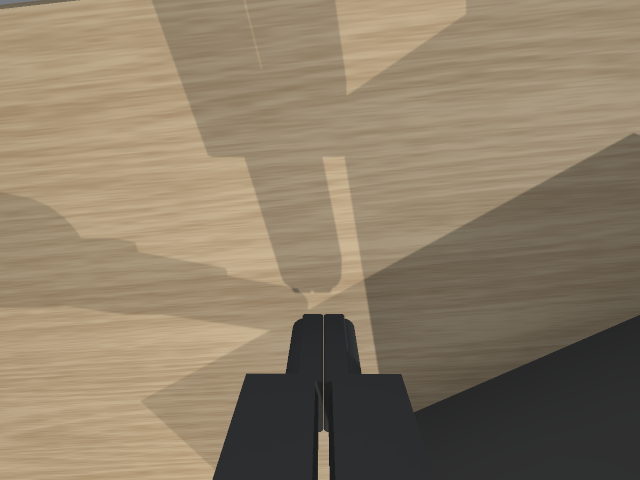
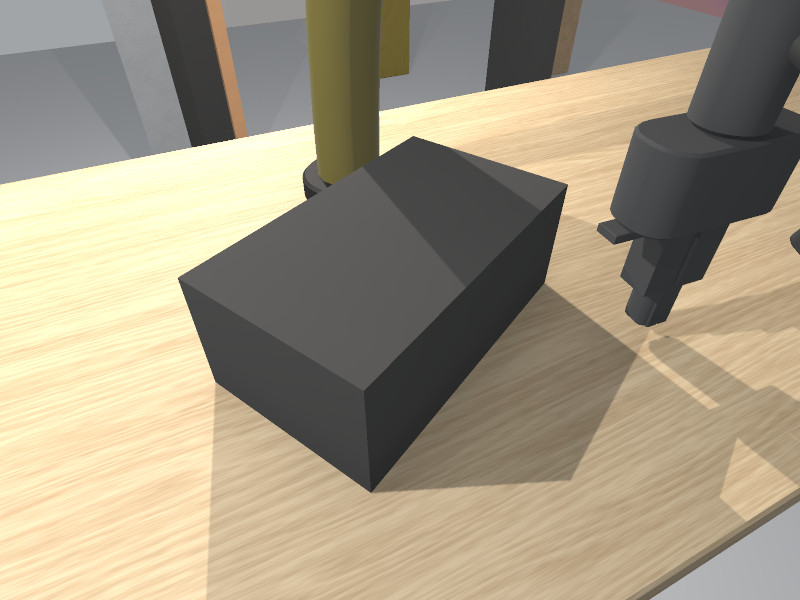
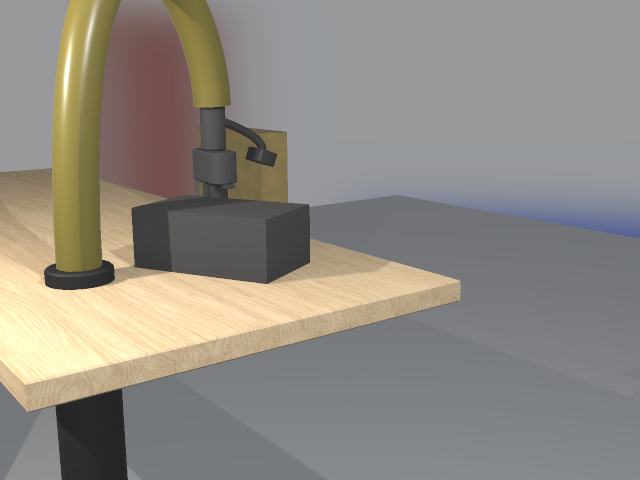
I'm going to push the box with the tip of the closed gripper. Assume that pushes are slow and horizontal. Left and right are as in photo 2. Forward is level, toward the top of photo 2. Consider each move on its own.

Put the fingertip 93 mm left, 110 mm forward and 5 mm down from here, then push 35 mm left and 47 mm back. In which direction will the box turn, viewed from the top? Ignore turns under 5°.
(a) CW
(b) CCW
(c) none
c

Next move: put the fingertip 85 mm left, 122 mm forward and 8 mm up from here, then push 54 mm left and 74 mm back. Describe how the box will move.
It slides along with almost no turn.

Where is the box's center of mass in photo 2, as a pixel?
[396, 280]

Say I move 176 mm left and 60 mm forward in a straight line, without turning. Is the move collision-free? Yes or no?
No

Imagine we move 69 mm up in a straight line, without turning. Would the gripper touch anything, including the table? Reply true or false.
false

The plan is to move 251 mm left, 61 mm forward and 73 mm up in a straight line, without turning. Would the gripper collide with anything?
Yes
